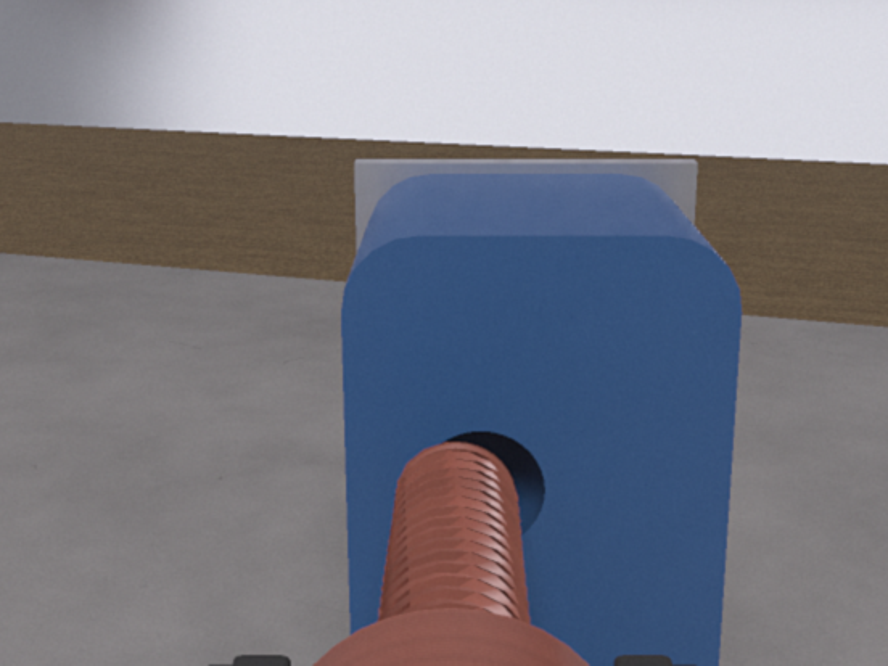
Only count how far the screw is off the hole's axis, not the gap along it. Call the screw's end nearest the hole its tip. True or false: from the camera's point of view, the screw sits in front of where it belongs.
False
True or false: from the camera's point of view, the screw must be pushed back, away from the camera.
False
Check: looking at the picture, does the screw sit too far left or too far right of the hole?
Too far left
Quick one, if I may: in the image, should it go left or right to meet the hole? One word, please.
right
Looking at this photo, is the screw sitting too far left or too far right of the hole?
It's sitting too far left.
